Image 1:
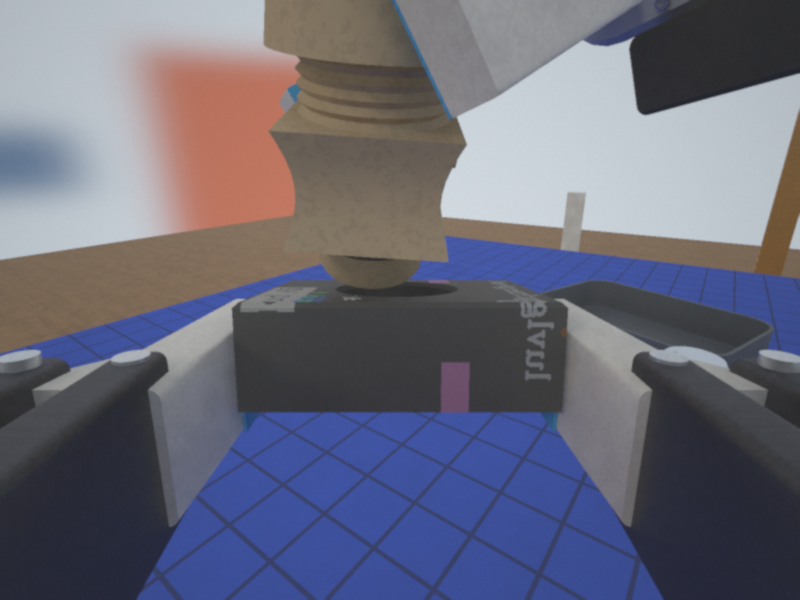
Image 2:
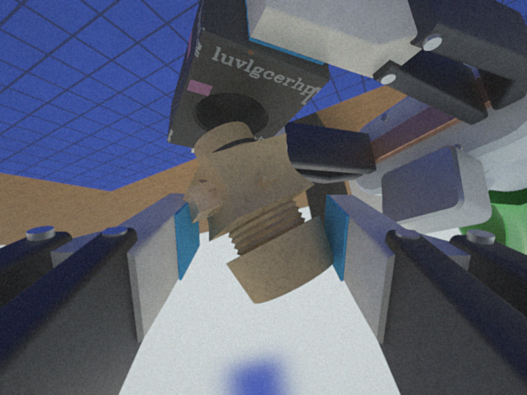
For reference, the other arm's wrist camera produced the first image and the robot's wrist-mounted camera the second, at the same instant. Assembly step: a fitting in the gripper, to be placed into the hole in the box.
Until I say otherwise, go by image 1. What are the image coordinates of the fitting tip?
x=371, y=261
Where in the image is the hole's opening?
x=397, y=288
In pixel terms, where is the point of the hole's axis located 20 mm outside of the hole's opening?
x=396, y=198
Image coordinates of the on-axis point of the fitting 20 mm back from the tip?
x=373, y=177
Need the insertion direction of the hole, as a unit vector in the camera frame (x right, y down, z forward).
[0.00, 0.99, 0.15]
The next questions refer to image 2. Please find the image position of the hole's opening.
x=231, y=118
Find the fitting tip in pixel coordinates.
x=220, y=138
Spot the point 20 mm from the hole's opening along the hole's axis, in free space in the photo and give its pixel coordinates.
x=229, y=167
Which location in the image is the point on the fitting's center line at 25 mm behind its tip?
x=250, y=196
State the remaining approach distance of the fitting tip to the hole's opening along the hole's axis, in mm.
6.0 mm
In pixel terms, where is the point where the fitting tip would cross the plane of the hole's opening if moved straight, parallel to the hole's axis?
x=221, y=125
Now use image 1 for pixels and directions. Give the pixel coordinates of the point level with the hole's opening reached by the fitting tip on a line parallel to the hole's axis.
x=371, y=287
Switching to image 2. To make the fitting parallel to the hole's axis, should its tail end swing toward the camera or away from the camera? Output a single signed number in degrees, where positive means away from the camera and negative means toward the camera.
-5
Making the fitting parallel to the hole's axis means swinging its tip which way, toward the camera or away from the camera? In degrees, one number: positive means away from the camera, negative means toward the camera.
5
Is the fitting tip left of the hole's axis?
Yes
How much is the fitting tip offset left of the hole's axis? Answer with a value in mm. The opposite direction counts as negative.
3.5
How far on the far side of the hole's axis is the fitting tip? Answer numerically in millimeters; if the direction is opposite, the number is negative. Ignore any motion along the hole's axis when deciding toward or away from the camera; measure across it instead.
5.1
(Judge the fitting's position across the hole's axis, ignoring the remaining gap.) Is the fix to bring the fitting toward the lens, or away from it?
Toward the lens, 5.1 mm.
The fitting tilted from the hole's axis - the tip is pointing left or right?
Left
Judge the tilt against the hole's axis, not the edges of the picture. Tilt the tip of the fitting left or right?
Right
